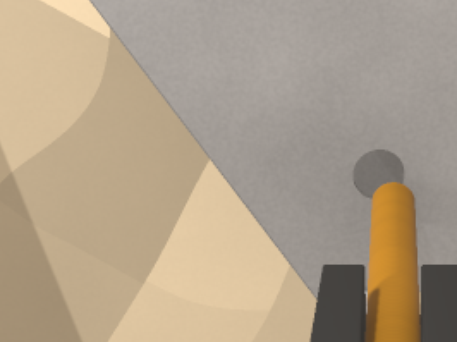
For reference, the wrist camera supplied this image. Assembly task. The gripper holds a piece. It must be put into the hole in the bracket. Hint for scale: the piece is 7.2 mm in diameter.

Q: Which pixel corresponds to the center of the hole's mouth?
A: x=378, y=174

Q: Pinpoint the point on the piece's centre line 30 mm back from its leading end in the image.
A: x=393, y=312

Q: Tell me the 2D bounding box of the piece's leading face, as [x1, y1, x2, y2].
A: [372, 182, 414, 221]

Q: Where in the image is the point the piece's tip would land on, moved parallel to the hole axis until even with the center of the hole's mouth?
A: x=392, y=198

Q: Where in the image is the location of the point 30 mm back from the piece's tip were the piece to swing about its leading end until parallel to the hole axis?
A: x=416, y=296

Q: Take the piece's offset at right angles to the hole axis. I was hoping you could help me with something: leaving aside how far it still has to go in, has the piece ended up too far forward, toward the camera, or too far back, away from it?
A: back

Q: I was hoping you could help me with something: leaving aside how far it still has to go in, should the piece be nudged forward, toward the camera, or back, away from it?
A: forward

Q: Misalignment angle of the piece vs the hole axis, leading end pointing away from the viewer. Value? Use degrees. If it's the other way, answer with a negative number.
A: -2.7

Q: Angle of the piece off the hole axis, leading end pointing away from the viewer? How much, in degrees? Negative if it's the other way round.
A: -2.7

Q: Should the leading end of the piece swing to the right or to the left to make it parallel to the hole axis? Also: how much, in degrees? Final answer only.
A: left, 6.8°

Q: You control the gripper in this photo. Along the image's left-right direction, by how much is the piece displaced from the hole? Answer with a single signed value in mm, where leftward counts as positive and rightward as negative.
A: -1.3 mm

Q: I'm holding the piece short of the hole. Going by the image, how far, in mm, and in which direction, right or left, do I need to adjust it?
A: 1.3 mm, left
